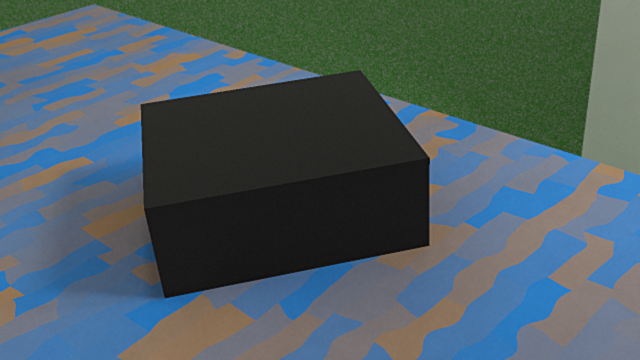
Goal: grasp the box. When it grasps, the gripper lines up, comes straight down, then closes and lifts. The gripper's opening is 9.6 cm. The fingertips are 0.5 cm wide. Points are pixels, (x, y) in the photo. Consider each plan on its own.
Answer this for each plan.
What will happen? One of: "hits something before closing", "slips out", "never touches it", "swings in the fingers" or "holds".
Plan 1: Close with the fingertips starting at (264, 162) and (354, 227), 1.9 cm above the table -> hits something before closing
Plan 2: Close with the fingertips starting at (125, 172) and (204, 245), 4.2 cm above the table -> slips out
